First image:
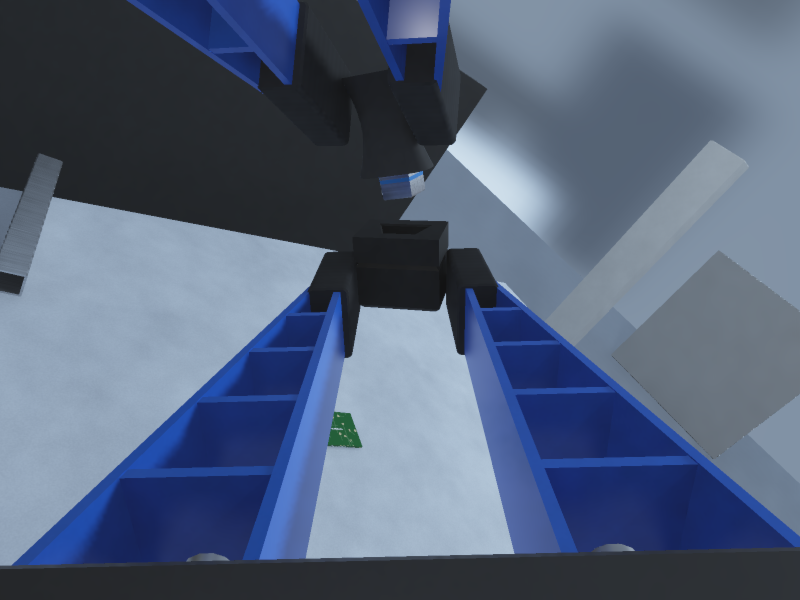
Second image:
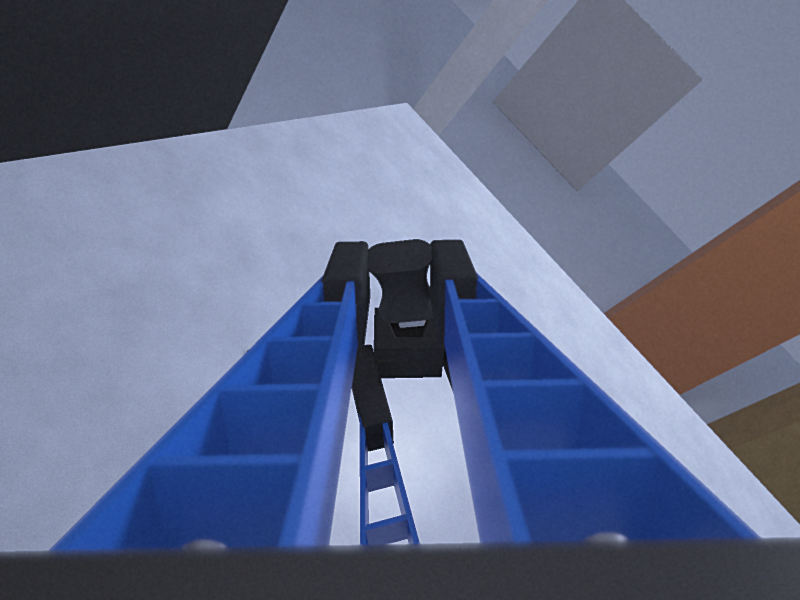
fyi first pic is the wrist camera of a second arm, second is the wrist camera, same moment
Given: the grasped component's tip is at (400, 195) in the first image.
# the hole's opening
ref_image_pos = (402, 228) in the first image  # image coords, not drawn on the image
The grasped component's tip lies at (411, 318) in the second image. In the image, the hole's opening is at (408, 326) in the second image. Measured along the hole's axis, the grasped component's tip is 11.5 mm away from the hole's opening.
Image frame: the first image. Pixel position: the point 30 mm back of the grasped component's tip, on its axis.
(382, 87)
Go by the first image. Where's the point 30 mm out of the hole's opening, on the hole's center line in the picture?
(398, 128)
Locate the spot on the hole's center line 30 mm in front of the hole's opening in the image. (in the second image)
(408, 276)
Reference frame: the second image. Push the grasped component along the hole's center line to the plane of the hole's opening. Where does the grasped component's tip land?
(411, 336)
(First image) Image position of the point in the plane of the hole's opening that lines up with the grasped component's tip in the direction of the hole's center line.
(402, 233)
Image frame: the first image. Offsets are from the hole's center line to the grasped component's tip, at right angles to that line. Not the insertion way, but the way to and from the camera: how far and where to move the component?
4.5 mm farther from the camera
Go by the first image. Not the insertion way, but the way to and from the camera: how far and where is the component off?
4.5 mm too close to the camera
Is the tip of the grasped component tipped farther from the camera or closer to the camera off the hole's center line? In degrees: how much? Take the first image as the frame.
Closer, 1°
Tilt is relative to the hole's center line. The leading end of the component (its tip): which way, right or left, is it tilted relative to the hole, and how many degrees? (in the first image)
Right, 8°
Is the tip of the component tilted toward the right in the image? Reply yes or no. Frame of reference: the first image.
yes
